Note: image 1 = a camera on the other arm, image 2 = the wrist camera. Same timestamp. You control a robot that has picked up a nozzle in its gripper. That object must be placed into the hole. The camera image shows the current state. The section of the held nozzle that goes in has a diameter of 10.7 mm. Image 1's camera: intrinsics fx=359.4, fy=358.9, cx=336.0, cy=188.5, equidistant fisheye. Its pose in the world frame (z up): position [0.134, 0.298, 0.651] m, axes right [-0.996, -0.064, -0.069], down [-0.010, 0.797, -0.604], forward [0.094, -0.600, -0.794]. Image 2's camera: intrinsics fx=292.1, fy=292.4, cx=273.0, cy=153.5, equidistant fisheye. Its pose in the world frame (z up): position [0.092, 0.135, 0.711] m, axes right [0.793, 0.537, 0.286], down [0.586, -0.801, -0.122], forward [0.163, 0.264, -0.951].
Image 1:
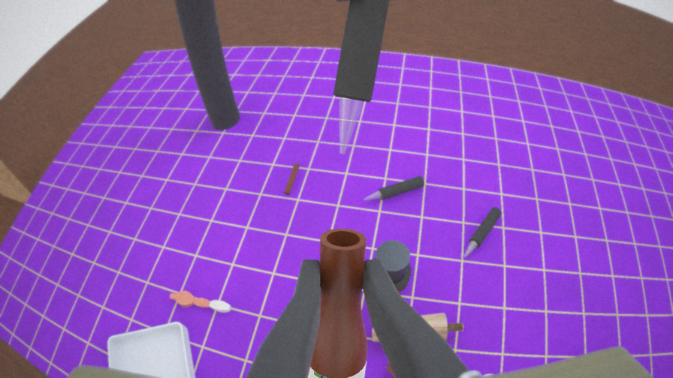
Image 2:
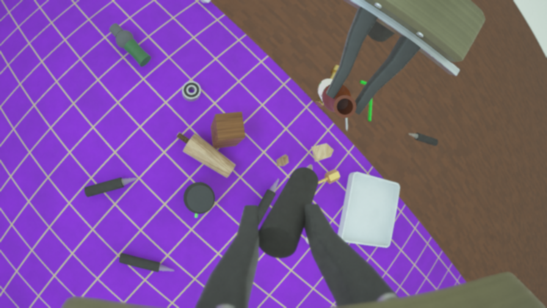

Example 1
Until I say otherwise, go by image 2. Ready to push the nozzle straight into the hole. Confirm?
Not yet. Tilt the nozzle's tail end 9° right, pivoting on its tip. Shift the nozzle 22.8 mm right and 37.0 mm up in the image. Then guide it straight in.
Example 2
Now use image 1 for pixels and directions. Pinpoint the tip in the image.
(342,153)
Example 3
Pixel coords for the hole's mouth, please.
(343,238)
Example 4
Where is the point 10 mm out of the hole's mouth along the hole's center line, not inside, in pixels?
(344,211)
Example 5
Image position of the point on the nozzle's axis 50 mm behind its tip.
(362,40)
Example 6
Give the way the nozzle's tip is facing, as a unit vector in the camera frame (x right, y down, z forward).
[-0.17, 0.95, 0.25]
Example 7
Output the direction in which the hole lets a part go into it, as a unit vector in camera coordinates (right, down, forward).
[-0.04, 0.94, 0.34]
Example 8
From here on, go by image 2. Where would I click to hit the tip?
(310,166)
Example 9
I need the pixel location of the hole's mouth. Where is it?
(345,106)
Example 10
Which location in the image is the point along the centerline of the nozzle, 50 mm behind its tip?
(295,199)
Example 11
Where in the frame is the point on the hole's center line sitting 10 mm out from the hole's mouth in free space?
(347,108)
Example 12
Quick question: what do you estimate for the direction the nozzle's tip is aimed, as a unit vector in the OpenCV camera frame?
[0.26, -0.30, 0.92]
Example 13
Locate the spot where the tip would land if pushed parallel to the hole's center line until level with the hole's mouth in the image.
(310,157)
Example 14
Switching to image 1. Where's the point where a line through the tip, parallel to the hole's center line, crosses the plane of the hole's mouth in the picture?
(340,193)
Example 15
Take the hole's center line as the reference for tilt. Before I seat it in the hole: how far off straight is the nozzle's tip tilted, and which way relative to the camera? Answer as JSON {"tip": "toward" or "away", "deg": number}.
{"tip": "toward", "deg": 6}
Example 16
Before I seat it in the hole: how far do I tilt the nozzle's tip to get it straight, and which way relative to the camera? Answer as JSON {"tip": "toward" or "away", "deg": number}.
{"tip": "away", "deg": 6}
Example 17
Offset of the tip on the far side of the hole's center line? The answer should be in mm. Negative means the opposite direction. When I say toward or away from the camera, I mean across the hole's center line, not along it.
43.4
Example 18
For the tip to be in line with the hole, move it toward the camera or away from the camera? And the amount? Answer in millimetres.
toward, 43.4 mm
